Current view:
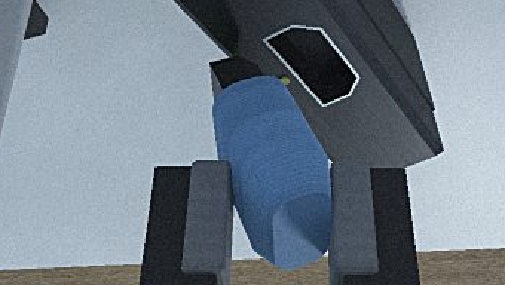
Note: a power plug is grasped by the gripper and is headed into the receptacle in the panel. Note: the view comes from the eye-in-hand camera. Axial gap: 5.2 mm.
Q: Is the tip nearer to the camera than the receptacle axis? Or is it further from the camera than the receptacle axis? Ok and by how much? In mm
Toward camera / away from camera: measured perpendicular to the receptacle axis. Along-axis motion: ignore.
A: 3 mm further

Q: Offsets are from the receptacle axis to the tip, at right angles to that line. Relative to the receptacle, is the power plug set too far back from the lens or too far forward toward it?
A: Too far back from the lens, 3 mm.

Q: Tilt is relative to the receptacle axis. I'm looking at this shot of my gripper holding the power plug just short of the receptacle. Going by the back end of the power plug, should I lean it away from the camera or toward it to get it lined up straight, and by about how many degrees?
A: Away from the camera, 7°

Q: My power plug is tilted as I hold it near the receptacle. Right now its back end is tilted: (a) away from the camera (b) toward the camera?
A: b

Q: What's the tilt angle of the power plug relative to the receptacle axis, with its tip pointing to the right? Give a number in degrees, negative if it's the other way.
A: -17

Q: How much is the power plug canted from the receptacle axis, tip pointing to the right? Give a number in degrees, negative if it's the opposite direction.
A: -17

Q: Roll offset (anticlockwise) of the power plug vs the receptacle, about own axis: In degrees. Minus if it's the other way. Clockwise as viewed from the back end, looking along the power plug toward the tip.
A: -31

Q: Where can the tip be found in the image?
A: (237, 101)

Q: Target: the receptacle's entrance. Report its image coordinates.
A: (317, 64)

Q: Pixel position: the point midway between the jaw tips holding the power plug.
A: (280, 181)

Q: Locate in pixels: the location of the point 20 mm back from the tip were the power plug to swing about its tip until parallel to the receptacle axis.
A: (240, 189)

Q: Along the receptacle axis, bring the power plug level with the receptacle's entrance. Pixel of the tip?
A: (236, 81)
